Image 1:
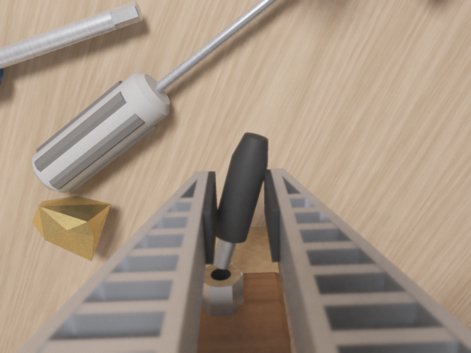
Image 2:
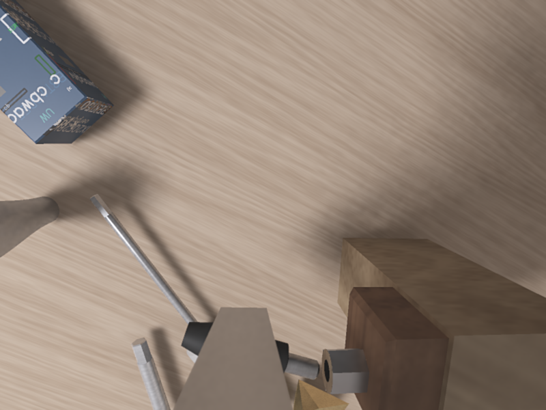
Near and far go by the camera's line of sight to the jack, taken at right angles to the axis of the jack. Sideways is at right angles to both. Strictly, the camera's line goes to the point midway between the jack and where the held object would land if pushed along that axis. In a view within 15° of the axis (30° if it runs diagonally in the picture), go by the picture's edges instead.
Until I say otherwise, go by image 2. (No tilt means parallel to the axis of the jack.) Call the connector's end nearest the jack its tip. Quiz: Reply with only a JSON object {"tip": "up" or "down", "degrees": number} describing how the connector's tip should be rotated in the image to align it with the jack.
{"tip": "up", "degrees": 15}
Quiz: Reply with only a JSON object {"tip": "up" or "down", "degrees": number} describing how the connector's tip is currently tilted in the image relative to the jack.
{"tip": "down", "degrees": 15}
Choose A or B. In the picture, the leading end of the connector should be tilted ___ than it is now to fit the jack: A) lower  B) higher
B
